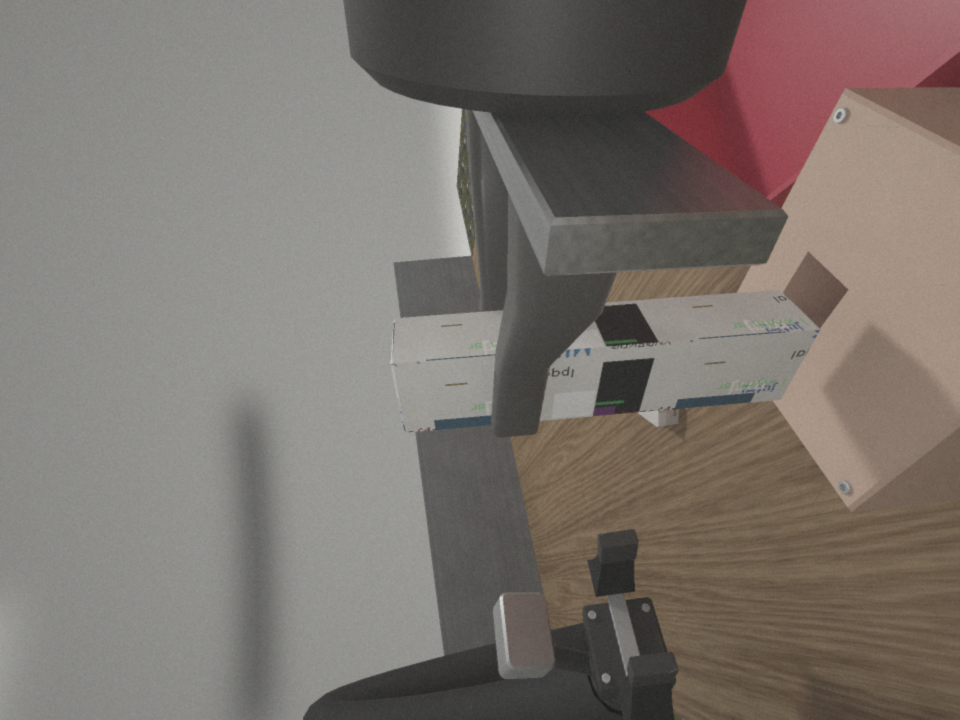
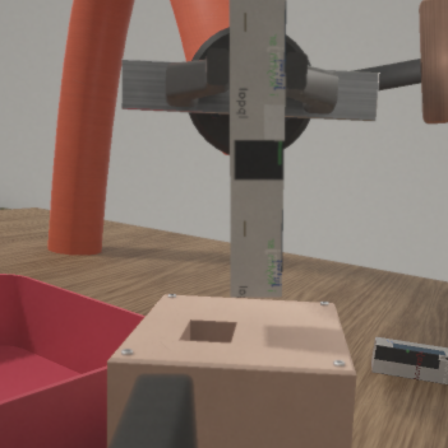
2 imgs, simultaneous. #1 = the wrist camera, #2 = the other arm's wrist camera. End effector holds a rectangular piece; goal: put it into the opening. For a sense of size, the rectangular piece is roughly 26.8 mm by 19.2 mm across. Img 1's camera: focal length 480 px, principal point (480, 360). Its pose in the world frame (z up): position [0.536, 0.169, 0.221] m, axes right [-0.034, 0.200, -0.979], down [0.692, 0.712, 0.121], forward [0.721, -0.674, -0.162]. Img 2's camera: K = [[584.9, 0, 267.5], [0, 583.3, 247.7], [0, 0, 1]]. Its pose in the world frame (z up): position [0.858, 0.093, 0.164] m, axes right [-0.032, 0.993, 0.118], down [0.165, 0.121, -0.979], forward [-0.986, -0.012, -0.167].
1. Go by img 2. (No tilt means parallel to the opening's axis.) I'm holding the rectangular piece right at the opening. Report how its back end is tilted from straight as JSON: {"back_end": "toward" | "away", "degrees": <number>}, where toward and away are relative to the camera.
{"back_end": "toward", "degrees": 3}

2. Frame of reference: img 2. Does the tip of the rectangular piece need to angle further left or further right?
Further left

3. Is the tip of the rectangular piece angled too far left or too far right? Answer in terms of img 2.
Too far right

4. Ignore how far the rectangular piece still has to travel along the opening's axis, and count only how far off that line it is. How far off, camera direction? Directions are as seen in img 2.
1.3 mm too close to the camera.

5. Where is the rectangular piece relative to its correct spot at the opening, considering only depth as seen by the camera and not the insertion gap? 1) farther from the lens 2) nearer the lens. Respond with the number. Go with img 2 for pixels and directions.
2

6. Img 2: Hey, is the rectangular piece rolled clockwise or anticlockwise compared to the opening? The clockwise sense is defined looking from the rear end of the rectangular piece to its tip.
anticlockwise
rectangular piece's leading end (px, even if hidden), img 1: (782, 345)
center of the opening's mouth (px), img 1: (804, 304)
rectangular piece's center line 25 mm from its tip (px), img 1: (700, 351)
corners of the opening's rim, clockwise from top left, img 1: (808, 251), (848, 289), (800, 355), (768, 316)
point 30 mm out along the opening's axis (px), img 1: (718, 309)
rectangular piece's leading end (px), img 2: (255, 288)
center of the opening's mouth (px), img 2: (209, 330)
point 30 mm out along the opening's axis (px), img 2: (211, 257)
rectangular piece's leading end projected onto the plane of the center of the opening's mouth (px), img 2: (253, 332)
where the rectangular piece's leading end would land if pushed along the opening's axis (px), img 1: (838, 341)

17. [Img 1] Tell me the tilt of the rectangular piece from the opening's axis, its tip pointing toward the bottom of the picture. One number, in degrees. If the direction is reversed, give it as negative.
-1

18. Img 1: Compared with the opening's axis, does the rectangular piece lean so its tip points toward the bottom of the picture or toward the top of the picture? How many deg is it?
1 degree up
